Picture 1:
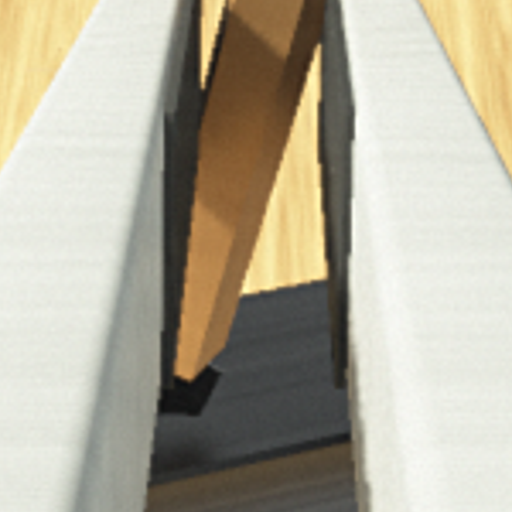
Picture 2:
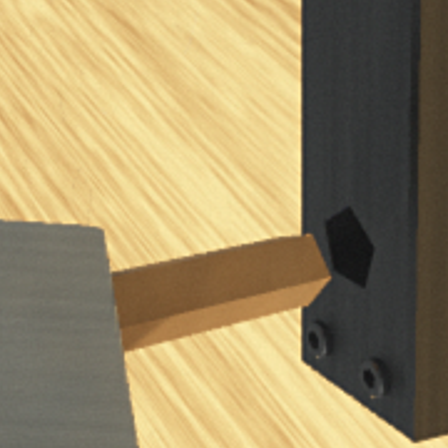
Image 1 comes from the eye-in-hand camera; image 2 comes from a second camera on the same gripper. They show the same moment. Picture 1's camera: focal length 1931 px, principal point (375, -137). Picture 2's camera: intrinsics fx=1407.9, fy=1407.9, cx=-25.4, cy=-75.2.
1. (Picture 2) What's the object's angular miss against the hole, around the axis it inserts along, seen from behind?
16 degrees clockwise

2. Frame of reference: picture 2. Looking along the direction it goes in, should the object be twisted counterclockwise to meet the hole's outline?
Yes.

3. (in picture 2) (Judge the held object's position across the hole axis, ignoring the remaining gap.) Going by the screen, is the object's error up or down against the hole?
The error is down on the screen.

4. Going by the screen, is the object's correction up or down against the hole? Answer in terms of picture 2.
The correction is up on the screen.

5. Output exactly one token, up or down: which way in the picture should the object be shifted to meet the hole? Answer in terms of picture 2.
up

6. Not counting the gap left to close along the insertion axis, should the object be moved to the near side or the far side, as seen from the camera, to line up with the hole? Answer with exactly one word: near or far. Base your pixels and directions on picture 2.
far

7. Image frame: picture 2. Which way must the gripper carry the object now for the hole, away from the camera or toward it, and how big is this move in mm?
Away from the camera, 3 mm.

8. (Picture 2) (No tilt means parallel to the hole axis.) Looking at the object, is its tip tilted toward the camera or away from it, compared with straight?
away

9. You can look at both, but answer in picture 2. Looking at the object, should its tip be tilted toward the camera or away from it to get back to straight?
toward
